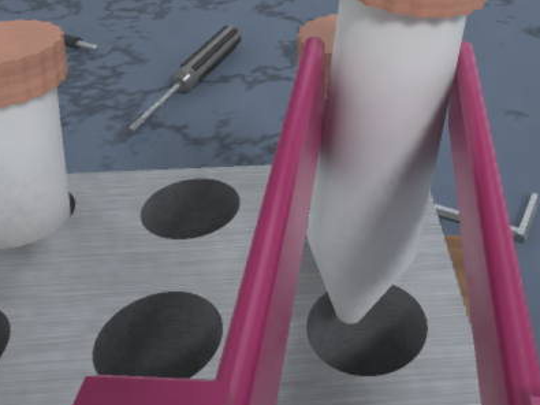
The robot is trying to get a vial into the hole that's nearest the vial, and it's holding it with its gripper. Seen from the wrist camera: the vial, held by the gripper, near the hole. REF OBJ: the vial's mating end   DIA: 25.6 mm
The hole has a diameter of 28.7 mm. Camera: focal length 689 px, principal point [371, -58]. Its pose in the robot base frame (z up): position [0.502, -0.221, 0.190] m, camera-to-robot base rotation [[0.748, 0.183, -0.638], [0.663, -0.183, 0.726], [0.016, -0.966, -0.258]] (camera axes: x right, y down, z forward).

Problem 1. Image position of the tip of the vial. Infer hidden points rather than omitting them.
[349, 312]
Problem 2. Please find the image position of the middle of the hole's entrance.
[367, 324]
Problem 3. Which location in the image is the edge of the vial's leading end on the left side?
[336, 310]
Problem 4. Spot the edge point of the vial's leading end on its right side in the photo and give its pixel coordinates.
[362, 313]
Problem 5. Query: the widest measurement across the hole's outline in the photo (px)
121 px
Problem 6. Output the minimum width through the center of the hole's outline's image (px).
96 px
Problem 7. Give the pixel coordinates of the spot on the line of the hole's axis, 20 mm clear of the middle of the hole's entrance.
[368, 252]
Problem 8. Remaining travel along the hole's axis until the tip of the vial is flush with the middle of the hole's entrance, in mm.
1.9 mm
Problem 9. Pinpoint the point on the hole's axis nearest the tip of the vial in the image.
[367, 317]
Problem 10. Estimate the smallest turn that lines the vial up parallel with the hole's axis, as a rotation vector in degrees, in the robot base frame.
[2, -8, 0]
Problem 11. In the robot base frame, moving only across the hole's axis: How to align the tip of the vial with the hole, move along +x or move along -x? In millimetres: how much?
+x, 4.2 mm
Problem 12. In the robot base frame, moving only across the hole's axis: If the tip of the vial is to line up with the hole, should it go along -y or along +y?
+y
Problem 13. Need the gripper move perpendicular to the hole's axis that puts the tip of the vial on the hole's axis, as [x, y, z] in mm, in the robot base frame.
[4.2, 1.8, 0.0]
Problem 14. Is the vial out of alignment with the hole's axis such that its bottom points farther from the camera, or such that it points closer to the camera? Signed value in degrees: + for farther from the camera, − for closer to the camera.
4.2
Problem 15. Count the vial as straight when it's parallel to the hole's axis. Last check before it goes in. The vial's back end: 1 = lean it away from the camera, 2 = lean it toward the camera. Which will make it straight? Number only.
1
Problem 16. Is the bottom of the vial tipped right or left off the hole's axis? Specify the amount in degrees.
left, 7.3°
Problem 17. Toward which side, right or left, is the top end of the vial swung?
right
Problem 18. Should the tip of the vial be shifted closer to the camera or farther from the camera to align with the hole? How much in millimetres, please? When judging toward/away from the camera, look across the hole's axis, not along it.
closer, 1.5 mm
